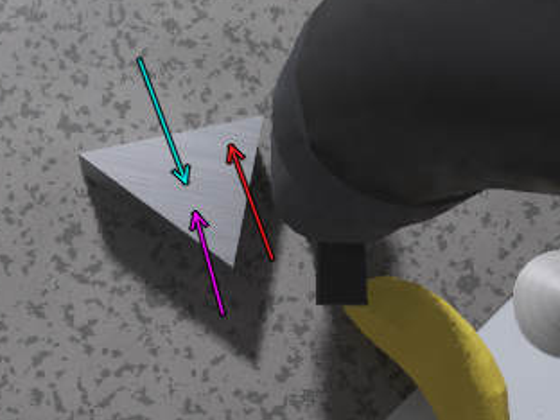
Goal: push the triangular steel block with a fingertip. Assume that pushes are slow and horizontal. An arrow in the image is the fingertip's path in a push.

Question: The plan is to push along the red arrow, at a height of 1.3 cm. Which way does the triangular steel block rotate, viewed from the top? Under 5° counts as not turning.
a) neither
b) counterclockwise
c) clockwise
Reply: b
